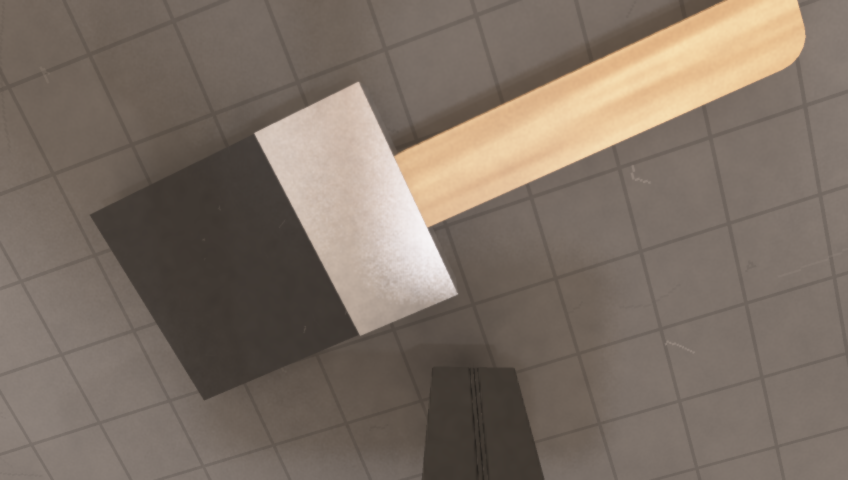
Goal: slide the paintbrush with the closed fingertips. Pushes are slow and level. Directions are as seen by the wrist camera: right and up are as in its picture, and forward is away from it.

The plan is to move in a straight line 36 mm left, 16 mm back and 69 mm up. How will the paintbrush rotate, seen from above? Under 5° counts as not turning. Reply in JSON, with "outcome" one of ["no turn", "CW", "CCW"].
{"outcome": "CW"}
